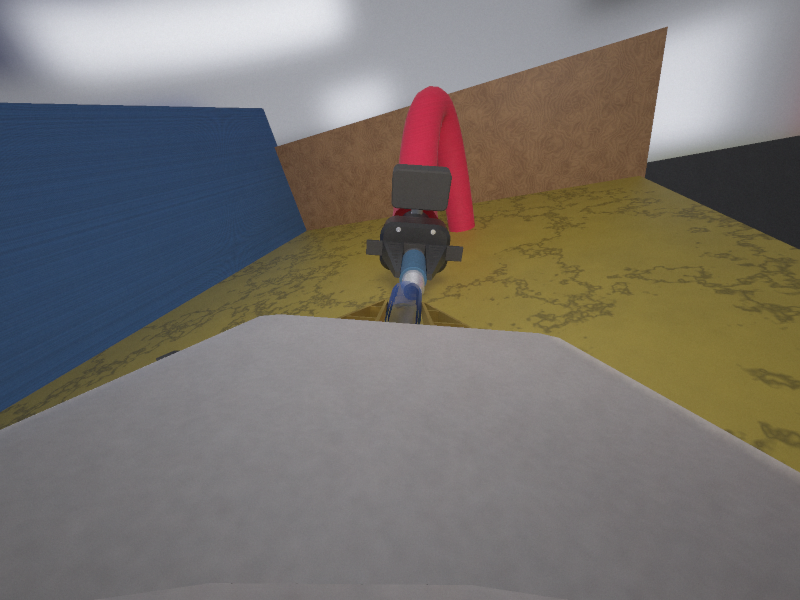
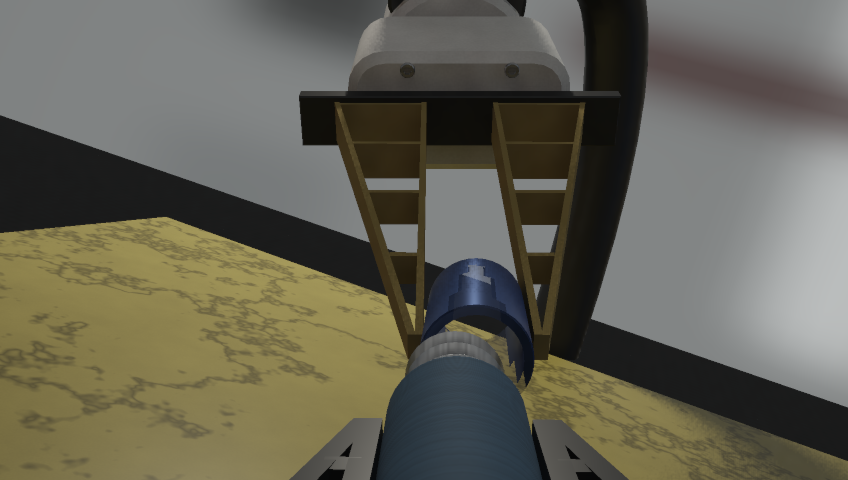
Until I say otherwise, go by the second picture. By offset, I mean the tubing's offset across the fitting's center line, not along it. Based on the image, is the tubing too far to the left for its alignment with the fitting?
No

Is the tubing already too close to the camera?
No

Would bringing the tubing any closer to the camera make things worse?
No

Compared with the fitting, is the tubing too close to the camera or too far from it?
Too far

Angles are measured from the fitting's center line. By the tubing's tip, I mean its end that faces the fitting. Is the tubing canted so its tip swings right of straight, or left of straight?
Left
